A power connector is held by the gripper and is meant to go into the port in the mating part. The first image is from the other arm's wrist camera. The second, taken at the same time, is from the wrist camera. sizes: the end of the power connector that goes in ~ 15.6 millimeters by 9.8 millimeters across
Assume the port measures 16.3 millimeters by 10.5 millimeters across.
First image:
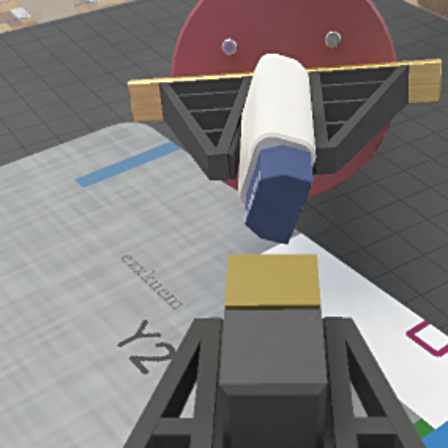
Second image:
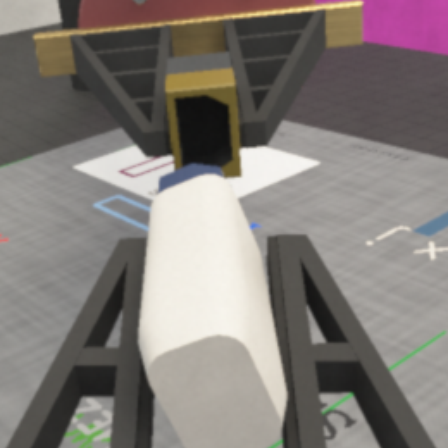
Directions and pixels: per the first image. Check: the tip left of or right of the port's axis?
right

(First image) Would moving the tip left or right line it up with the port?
left

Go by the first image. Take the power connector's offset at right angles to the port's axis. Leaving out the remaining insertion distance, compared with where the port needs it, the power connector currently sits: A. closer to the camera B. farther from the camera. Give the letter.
B

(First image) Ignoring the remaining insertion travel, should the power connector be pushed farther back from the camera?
No.

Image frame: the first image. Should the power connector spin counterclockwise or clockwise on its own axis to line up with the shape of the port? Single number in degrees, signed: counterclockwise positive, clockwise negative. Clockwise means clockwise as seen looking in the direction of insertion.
-17
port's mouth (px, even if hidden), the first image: [272, 300]
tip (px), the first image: [276, 209]
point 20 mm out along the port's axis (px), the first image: [272, 228]
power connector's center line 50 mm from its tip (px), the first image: [274, 93]
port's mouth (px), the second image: [204, 135]
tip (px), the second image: [205, 205]
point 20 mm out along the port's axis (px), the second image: [207, 171]
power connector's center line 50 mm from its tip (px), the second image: [215, 386]
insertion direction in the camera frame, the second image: [0.00, -0.48, 0.88]
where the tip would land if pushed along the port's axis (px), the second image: [201, 146]
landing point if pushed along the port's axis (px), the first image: [277, 310]
